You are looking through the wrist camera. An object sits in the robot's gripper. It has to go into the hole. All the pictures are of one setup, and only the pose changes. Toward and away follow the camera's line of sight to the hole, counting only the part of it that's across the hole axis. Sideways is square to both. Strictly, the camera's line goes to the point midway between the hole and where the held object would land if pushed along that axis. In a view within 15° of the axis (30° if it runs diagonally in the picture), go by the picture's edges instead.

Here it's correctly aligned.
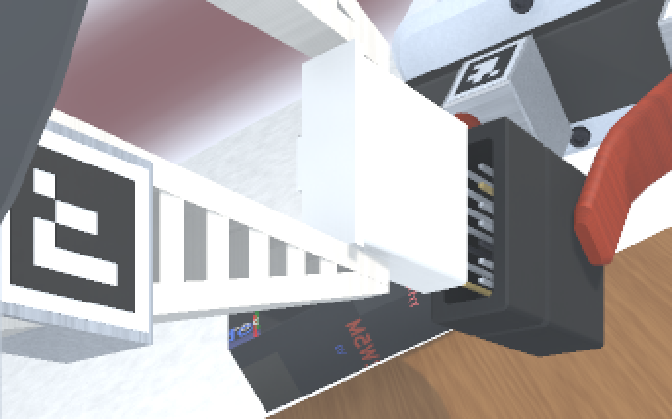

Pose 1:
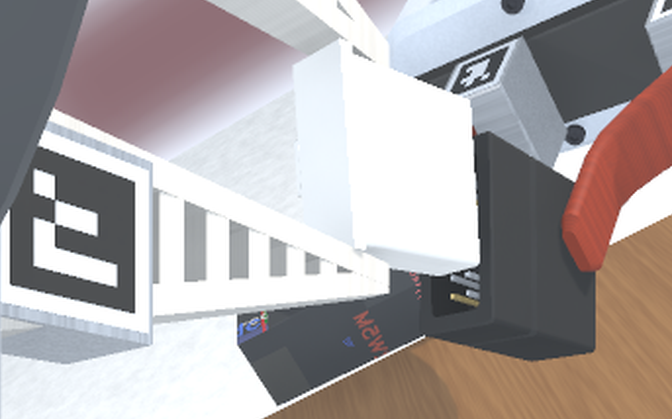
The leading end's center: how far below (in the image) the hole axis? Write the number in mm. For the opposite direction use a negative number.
-6
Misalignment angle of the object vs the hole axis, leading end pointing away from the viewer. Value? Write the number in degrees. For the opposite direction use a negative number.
-1.1
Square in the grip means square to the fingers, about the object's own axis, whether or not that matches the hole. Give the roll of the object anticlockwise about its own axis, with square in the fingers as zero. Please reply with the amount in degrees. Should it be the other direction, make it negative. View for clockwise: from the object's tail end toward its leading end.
-0.3
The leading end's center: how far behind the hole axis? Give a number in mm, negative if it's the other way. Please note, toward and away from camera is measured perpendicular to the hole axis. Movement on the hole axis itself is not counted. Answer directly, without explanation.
-2
